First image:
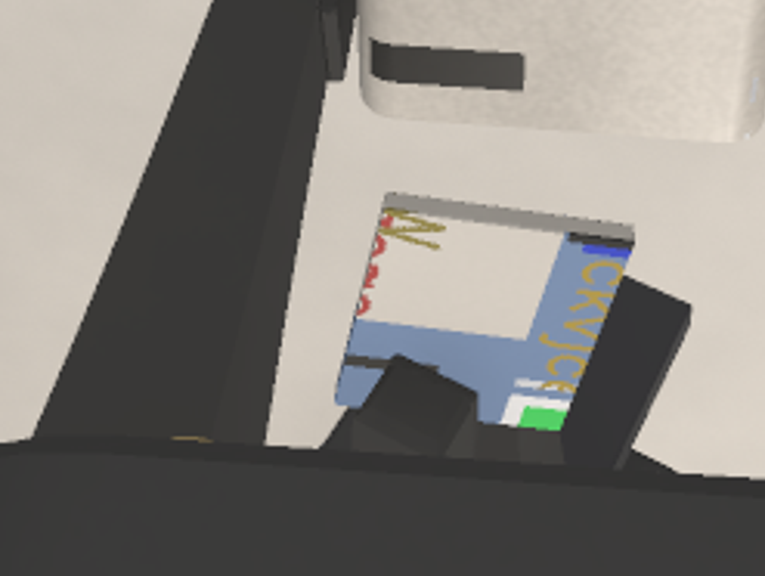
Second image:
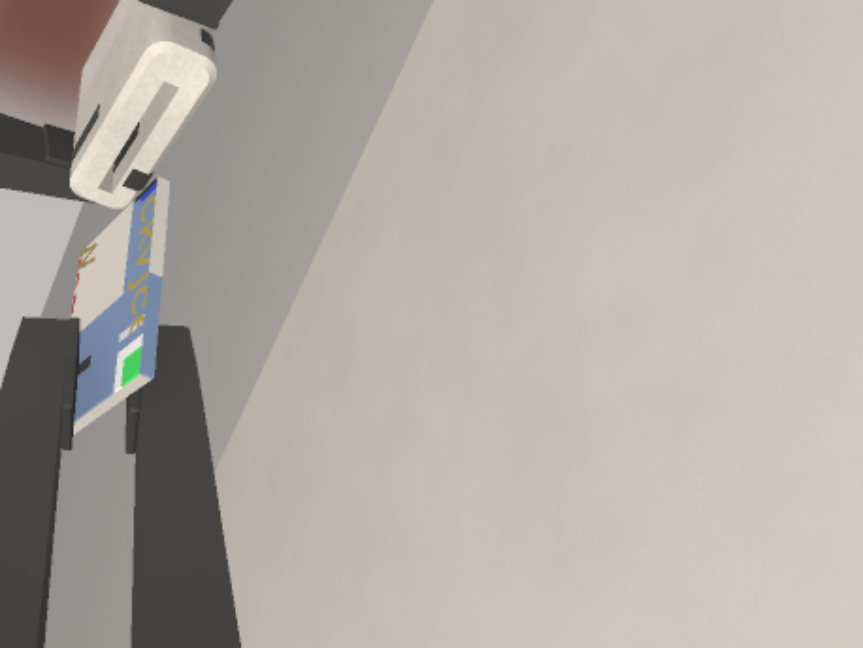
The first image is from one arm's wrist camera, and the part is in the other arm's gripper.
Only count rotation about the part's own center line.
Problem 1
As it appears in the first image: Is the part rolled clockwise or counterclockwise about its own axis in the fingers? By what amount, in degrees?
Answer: 27° counterclockwise
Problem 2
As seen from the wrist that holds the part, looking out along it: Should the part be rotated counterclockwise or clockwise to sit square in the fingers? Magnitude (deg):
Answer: 27° counterclockwise
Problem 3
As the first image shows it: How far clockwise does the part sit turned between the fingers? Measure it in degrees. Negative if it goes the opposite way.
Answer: -27
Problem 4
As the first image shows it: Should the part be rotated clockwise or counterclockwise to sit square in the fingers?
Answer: Clockwise
